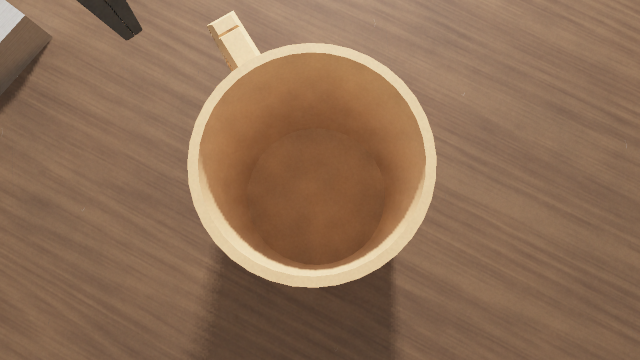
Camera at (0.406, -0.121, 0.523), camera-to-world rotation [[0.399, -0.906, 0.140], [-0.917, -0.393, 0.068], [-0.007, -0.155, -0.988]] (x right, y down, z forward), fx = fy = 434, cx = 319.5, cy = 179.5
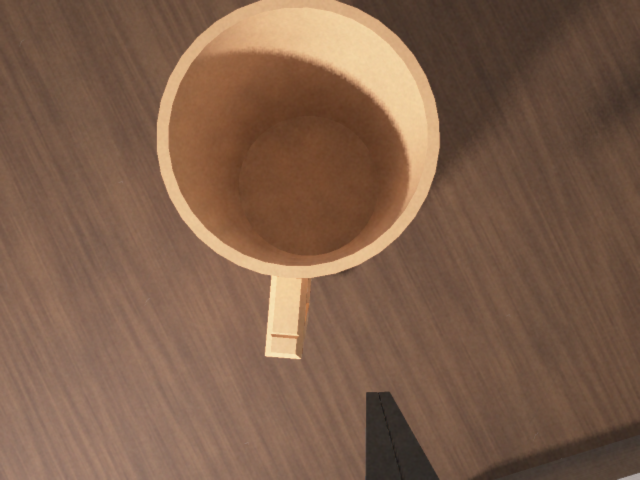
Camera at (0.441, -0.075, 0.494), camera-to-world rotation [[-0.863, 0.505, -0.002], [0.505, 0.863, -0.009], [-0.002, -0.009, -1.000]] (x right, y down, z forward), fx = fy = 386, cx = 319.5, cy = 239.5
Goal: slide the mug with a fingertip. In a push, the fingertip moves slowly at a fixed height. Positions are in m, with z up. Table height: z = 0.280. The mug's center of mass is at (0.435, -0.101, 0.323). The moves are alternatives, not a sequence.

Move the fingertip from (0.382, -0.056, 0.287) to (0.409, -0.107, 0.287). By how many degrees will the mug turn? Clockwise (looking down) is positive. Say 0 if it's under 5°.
-18

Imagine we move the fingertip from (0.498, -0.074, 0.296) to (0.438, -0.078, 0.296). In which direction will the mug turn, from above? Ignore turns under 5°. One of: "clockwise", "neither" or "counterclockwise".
counterclockwise

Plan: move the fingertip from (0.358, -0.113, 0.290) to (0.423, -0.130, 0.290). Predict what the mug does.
It slides, and turns counterclockwise by about 30° (seen from above).

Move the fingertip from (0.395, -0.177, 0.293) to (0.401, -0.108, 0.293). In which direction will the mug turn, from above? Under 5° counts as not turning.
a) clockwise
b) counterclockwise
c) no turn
a

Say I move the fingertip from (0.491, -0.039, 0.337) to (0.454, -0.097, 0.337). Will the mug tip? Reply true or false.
false
